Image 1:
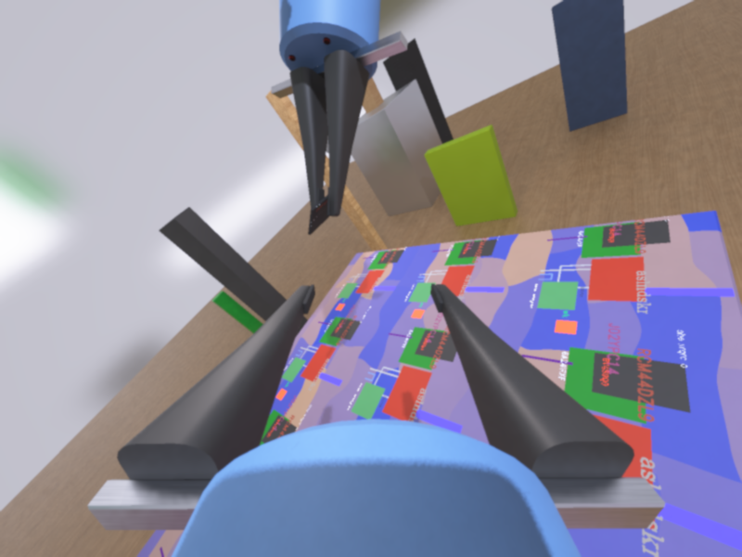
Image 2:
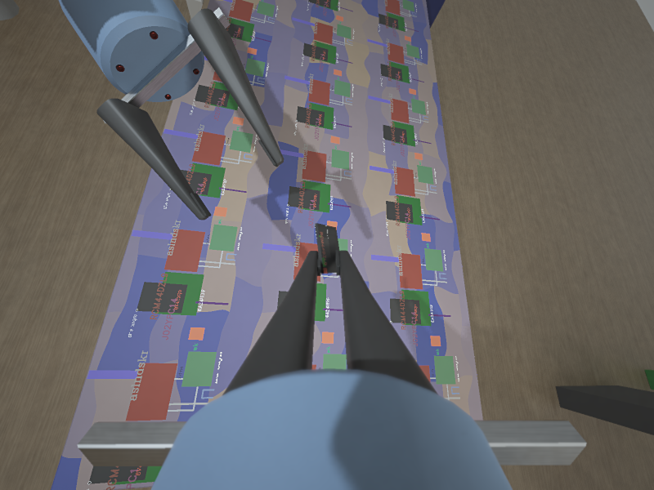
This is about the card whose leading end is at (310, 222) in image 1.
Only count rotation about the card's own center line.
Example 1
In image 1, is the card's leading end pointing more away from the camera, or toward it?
toward
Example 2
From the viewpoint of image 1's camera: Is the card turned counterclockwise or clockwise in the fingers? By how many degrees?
32° clockwise
